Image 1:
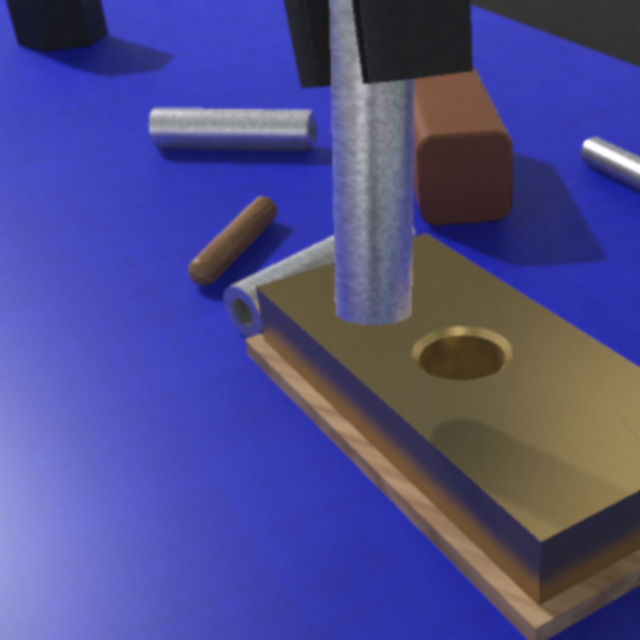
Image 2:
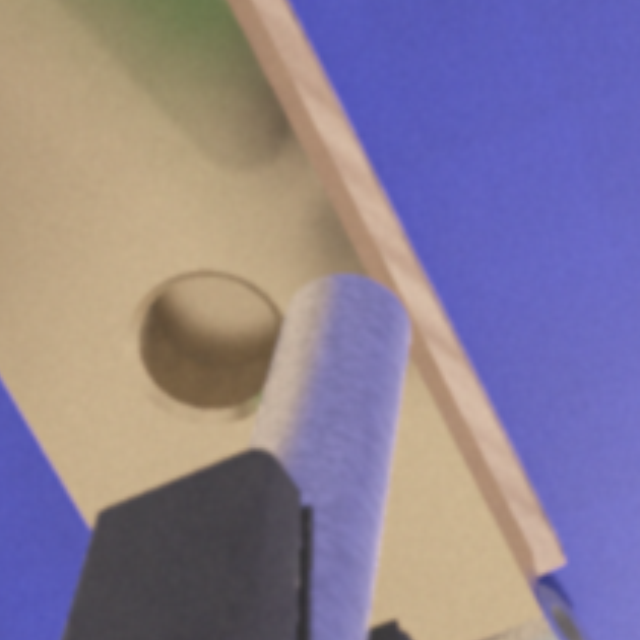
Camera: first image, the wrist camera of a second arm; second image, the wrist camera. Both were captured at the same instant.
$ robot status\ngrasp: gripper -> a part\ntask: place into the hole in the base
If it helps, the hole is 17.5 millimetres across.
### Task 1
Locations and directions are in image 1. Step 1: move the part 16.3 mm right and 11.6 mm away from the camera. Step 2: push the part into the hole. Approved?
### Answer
No. Swing the part's tail end 4 degrees left and 12 degrees toward the camera, pivoting on its tip. Then make that move, and guide it straight in.
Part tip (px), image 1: [373, 312]
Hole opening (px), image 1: [462, 352]
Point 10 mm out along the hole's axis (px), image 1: [461, 308]
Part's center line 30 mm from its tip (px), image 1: [373, 141]
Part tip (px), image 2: [347, 327]
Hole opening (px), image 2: [208, 348]
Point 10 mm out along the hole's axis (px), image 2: [197, 384]
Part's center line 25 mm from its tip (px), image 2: [314, 482]
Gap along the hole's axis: 16.7 mm
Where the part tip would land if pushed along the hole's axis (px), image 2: [352, 272]
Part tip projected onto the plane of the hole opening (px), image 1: [380, 389]
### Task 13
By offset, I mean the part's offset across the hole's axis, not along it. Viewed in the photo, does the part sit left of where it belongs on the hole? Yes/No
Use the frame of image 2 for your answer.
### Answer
No
